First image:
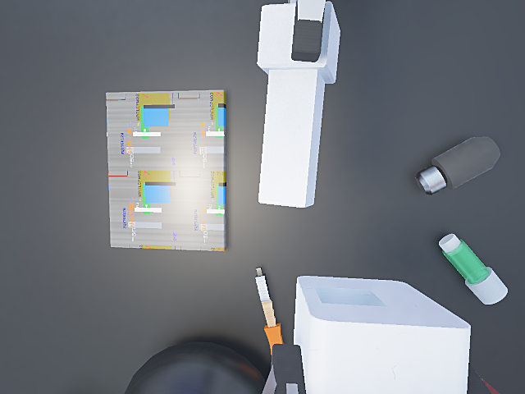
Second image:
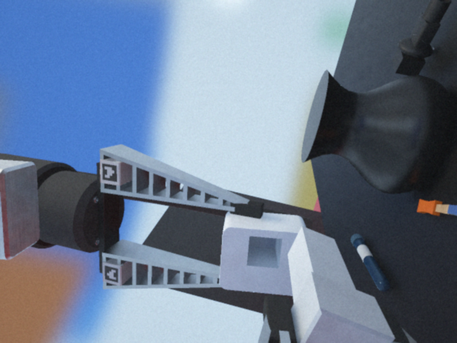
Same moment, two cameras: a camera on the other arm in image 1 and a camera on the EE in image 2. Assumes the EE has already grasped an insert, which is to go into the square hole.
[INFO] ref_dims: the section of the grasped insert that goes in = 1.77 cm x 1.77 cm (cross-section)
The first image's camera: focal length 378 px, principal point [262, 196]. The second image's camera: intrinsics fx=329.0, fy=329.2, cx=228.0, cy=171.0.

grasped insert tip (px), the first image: [287, 204]
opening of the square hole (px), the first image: [347, 295]
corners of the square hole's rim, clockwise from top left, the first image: [313, 286], [369, 289], [387, 306], [321, 303]
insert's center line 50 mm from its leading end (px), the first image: [298, 72]
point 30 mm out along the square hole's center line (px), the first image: [352, 205]
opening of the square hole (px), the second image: [264, 252]
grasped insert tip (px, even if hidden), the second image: [310, 246]
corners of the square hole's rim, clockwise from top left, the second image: [249, 236], [282, 238], [278, 268], [246, 265]
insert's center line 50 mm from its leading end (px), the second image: [327, 311]
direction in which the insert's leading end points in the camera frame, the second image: [0.11, -0.26, 0.96]
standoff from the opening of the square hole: 29 mm
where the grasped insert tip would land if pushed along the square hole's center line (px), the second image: [301, 224]
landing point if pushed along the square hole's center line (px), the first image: [283, 278]

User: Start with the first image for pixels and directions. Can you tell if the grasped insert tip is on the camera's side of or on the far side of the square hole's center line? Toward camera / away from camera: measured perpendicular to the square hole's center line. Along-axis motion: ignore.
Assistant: far side

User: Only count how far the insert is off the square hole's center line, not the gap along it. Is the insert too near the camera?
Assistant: No

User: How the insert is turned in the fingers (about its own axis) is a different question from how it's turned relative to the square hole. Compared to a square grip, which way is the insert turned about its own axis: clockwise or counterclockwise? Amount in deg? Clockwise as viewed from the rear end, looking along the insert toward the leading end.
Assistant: clockwise, 17°

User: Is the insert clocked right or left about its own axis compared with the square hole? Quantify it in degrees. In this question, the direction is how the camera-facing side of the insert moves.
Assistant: left, 17°

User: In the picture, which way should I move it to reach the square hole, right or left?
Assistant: right

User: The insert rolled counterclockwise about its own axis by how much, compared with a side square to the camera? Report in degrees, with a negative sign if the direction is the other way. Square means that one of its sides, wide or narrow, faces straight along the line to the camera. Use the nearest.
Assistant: -14

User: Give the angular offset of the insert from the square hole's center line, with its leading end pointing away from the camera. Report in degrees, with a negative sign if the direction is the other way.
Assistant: 3

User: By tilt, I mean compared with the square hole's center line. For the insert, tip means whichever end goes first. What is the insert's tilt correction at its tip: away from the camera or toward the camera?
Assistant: The tip needs 3° toward the camera.

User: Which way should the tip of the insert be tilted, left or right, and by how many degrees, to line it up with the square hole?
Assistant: Right, 2 degrees

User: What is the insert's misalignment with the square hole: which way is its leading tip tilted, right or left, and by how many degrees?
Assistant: Left, 2 degrees

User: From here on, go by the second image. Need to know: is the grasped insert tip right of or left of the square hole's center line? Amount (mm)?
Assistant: right, 26 mm

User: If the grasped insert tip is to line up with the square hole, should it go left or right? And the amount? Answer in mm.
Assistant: left, 26 mm
